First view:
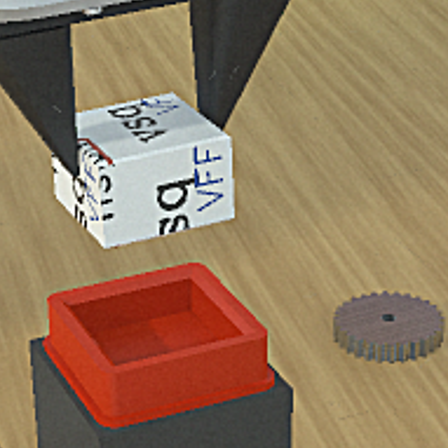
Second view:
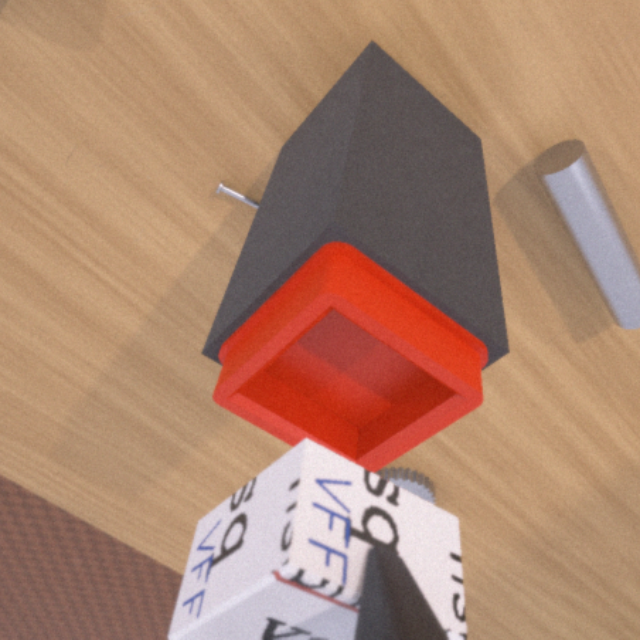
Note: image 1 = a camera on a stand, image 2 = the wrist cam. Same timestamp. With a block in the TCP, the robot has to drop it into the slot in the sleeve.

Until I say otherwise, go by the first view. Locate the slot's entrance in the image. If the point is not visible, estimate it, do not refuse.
[155, 314]
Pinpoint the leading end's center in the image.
[143, 210]
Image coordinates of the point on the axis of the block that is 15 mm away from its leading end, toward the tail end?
[140, 159]
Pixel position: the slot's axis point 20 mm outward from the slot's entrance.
[152, 253]
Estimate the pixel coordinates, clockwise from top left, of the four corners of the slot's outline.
[67, 299], [190, 271], [246, 330], [116, 361]
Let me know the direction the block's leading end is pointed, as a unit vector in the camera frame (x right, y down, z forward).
[0.06, 0.85, 0.53]
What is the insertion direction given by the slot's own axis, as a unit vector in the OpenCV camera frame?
[0.04, 0.84, 0.55]
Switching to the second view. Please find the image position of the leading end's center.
[326, 516]
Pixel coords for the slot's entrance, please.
[345, 399]
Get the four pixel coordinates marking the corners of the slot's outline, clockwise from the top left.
[236, 398], [332, 315], [457, 399], [355, 466]
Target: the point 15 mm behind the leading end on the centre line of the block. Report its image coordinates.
[319, 588]
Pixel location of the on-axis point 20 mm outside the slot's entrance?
[336, 465]
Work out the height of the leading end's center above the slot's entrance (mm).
35.6
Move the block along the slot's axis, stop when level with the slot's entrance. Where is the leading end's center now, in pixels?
[344, 386]
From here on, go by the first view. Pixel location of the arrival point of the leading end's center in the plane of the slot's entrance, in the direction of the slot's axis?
[148, 322]
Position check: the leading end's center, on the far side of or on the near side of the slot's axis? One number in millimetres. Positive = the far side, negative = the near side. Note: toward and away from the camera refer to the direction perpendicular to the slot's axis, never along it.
-4.1
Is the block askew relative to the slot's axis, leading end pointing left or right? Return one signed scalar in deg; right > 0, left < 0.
2
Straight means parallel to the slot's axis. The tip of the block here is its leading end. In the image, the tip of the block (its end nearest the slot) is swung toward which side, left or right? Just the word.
right
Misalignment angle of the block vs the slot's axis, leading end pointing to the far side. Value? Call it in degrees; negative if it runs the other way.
-1
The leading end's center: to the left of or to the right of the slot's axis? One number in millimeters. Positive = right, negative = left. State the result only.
-2.1
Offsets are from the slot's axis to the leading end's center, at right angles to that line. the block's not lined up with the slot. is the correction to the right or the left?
to the right
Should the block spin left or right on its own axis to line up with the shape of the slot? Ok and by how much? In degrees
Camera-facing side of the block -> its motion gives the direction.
1 degree left
